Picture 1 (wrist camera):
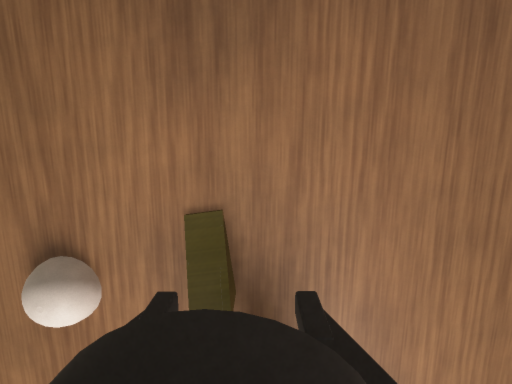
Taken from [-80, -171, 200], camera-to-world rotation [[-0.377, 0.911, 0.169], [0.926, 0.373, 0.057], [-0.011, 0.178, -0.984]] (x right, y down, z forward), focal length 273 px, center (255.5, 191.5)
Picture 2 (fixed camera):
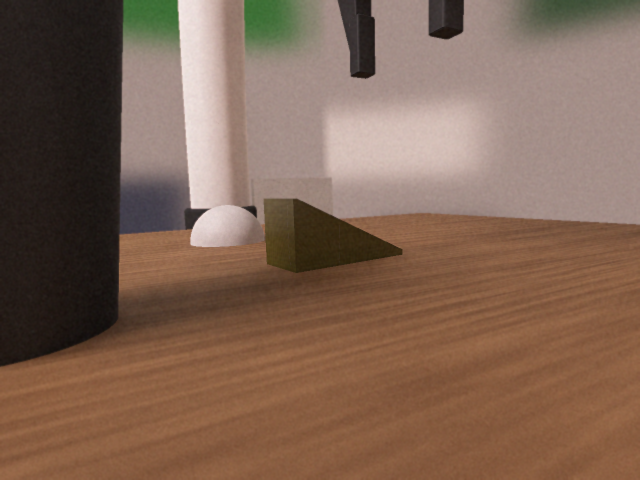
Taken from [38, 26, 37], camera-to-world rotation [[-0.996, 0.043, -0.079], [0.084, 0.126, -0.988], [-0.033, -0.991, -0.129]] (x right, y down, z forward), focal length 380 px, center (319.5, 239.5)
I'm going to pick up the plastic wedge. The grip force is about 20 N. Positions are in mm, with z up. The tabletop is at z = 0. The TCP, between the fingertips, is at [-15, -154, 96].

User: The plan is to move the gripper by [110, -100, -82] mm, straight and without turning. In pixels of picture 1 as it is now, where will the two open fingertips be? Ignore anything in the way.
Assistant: [39, 315] and [103, 315]

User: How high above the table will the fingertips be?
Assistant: 14 mm

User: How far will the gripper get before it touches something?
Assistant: About 141 mm
